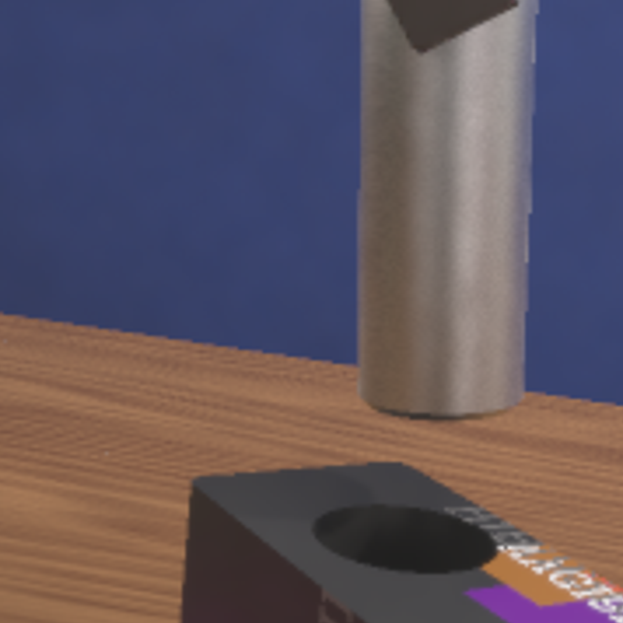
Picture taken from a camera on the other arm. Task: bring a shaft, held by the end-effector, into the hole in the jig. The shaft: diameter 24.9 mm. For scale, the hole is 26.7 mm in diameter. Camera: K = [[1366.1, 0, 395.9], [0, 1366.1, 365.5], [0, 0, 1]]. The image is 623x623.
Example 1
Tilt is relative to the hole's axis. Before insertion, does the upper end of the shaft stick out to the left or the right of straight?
left
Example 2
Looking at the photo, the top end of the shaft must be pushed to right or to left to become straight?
right
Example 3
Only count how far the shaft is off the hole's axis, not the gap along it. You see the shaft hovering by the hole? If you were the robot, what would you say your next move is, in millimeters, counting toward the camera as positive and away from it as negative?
+17 mm
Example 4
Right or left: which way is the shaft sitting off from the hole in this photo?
right
